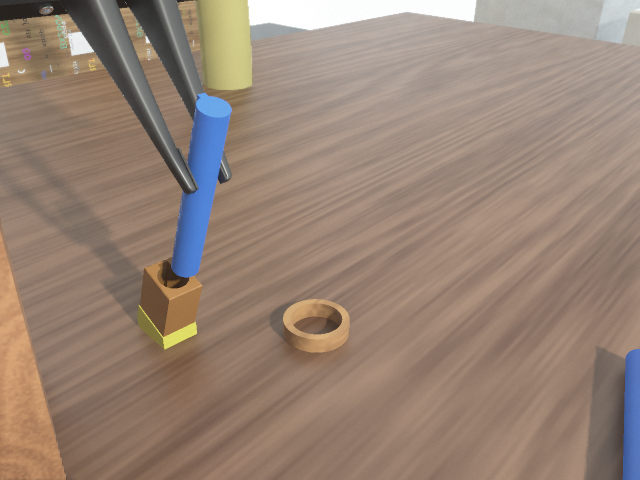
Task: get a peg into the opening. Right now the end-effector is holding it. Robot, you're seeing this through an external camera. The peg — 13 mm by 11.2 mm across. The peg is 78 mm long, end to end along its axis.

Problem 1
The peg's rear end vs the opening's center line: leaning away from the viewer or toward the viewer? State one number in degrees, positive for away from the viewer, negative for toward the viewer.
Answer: 0
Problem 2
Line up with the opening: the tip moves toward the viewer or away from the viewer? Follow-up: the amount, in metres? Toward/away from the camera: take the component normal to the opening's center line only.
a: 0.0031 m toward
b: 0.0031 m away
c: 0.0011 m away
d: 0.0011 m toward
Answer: a
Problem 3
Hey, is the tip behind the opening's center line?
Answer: yes
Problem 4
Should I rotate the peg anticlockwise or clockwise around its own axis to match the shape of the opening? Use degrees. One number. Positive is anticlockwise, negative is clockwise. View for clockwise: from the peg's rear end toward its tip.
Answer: 1
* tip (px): (185, 266)
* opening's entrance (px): (173, 276)
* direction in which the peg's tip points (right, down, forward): [-0.27, 0.68, 0.68]
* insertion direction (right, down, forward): [-0.27, 0.69, 0.68]
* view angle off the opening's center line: 41°
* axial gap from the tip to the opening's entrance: 0.0033 m
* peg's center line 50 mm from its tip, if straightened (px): (202, 172)
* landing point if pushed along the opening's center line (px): (184, 272)
